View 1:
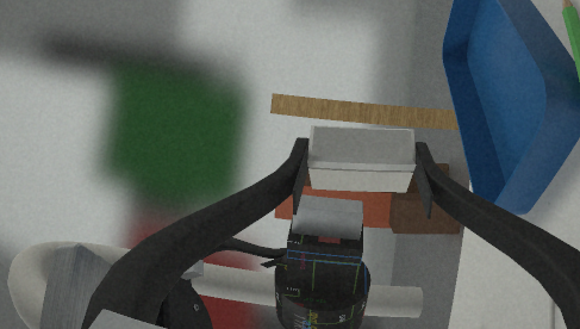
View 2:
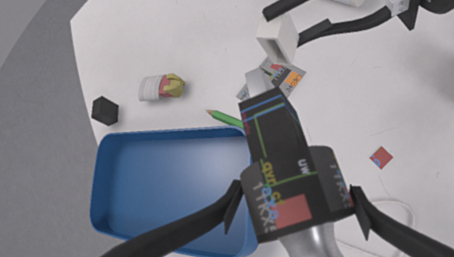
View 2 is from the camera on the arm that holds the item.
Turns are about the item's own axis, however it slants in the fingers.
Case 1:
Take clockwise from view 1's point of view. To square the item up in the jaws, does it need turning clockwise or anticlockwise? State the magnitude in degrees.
anticlockwise, 17.5°
